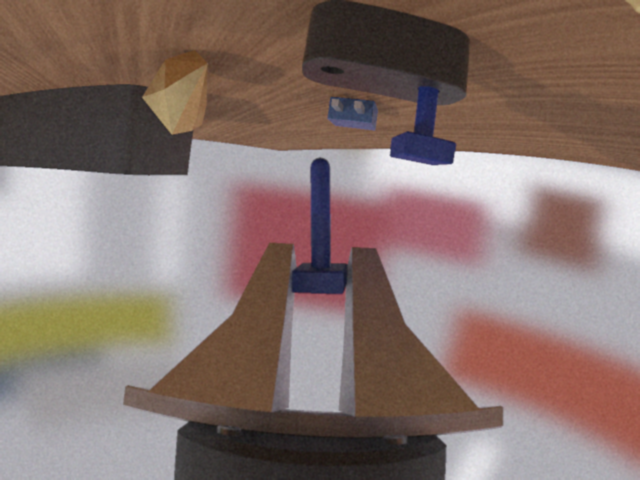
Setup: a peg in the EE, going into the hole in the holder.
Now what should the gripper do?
Swing the peg's back end 8.4° left and 5.1° to the far side, pivoting on its tip. Move the peg 6.3 mm to the near side. Then slide it straight in.
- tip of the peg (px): (320, 157)
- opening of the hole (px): (332, 70)
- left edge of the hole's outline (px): (320, 68)
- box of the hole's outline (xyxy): [320, 66, 344, 74]
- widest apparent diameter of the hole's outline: 24 px
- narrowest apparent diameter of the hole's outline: 7 px
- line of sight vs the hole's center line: 71.2°
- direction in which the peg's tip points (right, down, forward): [-0.01, -1.00, -0.09]
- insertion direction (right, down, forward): [0.14, -0.97, -0.18]
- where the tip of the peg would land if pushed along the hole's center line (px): (332, 77)
